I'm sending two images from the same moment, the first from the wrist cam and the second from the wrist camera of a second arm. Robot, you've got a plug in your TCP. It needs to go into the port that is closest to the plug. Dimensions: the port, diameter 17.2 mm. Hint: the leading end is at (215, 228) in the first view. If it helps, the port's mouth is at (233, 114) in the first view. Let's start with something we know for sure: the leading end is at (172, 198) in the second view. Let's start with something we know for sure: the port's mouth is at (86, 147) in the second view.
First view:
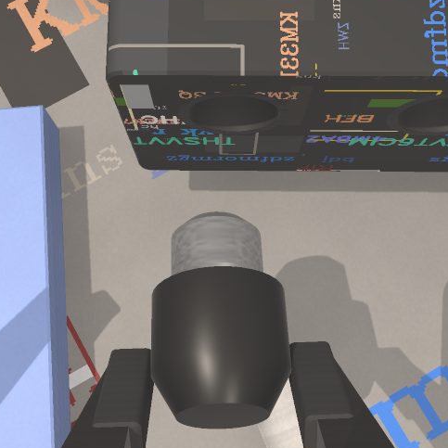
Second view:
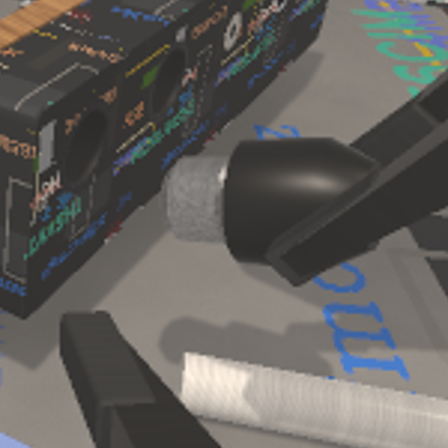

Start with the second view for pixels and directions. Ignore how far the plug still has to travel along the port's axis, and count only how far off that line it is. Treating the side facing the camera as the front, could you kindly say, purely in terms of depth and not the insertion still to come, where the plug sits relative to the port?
In front of it
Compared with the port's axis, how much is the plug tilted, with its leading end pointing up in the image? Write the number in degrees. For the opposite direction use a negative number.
-17
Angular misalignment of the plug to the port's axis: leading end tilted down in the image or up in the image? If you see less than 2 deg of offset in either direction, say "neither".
down
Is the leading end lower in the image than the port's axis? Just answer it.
yes
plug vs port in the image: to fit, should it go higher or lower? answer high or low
high
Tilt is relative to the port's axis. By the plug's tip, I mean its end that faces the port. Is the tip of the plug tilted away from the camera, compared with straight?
Yes
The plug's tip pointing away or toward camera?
away
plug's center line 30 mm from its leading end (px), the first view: (221, 386)
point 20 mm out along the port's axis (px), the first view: (233, 219)
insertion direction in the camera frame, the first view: [0.01, -0.98, 0.18]
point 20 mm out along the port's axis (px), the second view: (176, 178)
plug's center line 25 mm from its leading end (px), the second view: (310, 203)
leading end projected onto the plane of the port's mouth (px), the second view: (77, 164)
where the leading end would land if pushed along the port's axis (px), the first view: (216, 119)
